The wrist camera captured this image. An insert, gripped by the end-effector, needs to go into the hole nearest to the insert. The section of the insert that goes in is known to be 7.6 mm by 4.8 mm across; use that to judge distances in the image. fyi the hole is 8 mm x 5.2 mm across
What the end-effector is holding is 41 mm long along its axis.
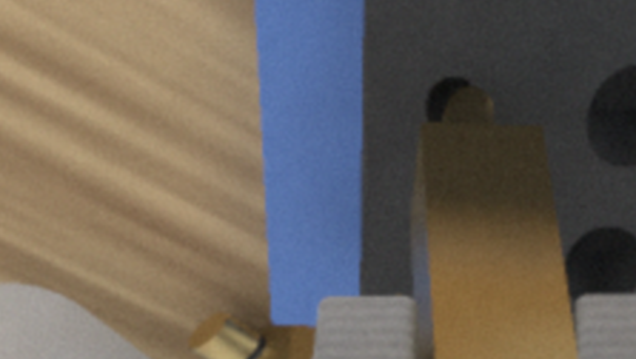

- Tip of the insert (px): (468, 113)
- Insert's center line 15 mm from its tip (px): (479, 227)
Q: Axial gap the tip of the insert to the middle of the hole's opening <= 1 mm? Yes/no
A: Yes
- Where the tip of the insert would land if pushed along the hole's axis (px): (468, 111)
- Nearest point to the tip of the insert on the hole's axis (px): (452, 110)
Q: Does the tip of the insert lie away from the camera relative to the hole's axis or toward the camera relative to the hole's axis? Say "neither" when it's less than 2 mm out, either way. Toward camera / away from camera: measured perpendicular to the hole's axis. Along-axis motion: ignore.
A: neither
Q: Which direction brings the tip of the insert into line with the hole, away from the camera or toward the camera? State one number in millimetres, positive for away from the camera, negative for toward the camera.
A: 0
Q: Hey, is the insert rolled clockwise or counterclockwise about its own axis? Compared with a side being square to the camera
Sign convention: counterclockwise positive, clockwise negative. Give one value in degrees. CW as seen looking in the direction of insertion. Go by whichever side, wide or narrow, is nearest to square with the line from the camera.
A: -10
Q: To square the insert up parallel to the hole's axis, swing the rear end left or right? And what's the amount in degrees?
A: Left, 4 deg
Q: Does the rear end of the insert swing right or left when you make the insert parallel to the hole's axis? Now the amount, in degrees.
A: Left, 4 deg
